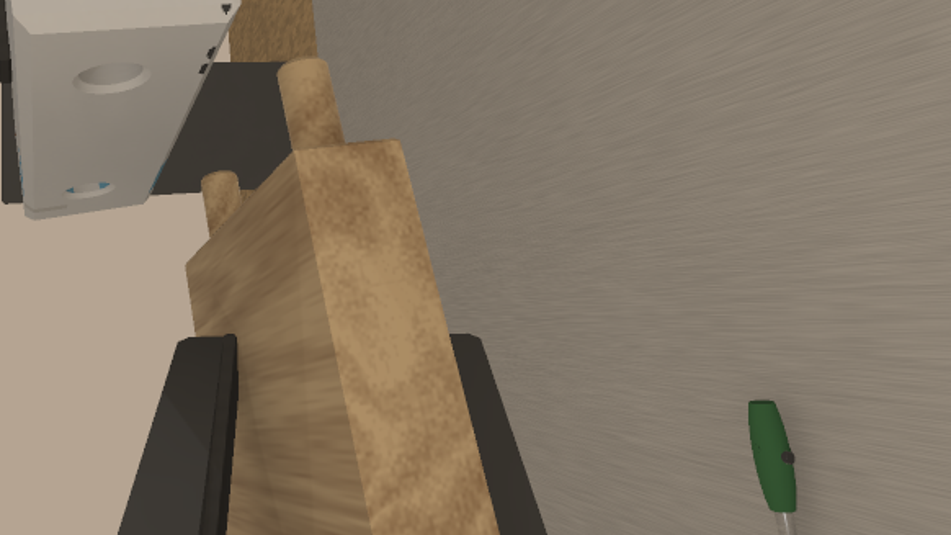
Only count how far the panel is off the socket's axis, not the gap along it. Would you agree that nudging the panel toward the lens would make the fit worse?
No

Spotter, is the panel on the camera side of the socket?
No

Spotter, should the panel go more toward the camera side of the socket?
Yes

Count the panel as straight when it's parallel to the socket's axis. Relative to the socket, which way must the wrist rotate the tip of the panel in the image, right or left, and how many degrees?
Left, 2 degrees

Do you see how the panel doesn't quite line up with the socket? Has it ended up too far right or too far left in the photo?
It's ended up too far right.

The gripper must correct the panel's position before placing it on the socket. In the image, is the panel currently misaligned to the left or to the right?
To the right
